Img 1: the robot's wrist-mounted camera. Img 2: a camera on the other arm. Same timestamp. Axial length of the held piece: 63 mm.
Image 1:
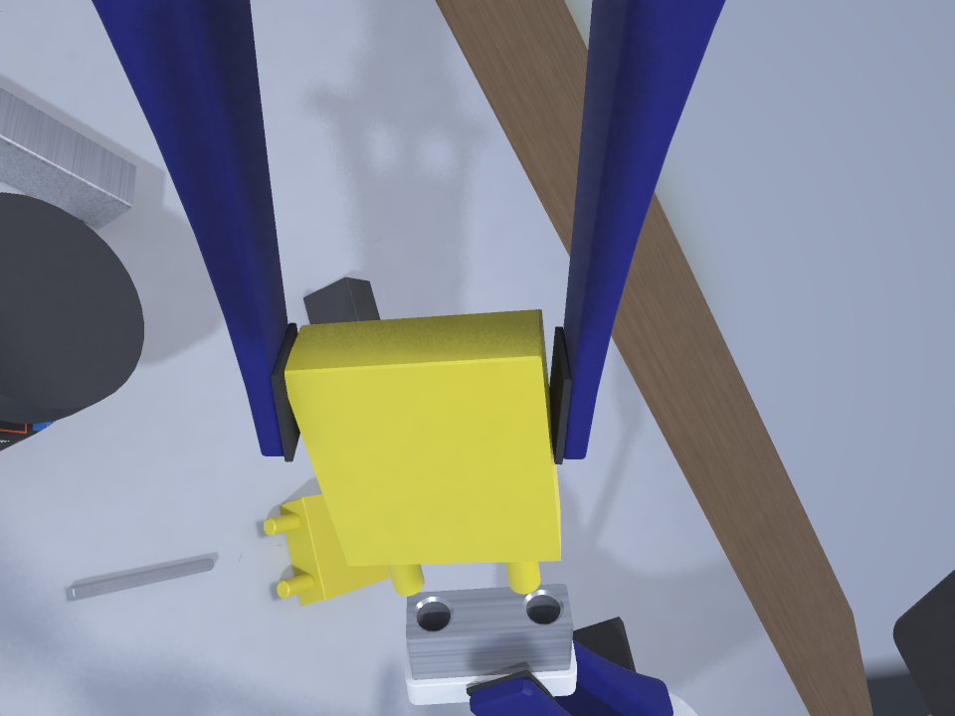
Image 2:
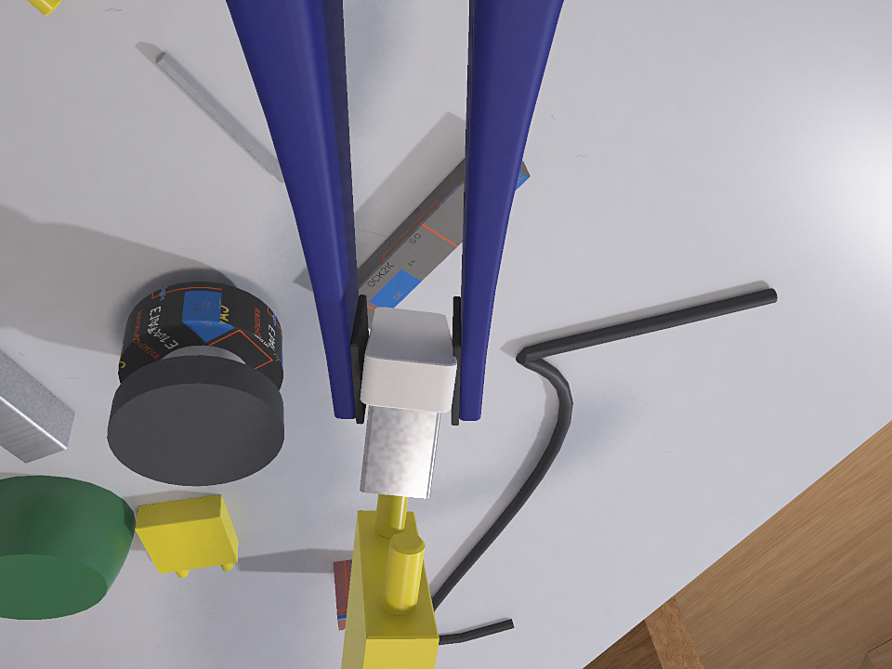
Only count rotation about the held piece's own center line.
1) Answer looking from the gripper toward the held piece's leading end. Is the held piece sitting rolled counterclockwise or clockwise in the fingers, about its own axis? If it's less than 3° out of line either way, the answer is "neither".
Clockwise
